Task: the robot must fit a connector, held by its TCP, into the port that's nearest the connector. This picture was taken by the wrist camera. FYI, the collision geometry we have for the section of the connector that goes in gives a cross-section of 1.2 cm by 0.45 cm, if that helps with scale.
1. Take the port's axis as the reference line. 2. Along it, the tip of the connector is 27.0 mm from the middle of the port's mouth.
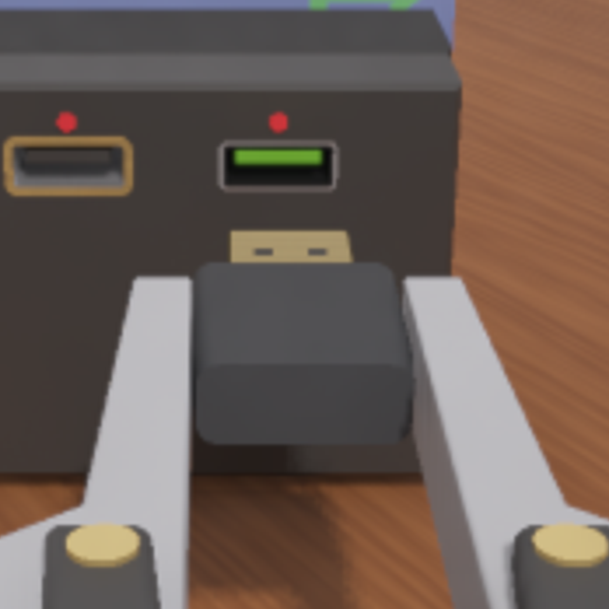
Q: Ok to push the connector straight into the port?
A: Yes. It's lined up and straight, so push it straight in.
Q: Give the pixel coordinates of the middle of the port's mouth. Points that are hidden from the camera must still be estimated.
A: x=278, y=166
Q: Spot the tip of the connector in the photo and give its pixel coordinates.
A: x=287, y=251
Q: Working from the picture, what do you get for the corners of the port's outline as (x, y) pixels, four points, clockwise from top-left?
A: x=223, y=145, x=333, y=145, x=332, y=187, x=223, y=187
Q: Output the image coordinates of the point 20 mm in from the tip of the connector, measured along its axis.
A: x=296, y=332
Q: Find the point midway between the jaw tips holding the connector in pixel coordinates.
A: x=296, y=328
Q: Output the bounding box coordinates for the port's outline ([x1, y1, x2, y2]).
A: [223, 145, 333, 187]
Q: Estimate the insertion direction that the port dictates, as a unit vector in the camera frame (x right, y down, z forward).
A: [0.00, -0.41, 0.91]
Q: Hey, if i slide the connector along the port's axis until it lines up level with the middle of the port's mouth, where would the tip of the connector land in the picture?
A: x=278, y=166
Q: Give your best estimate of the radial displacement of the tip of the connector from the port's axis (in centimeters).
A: 0.01
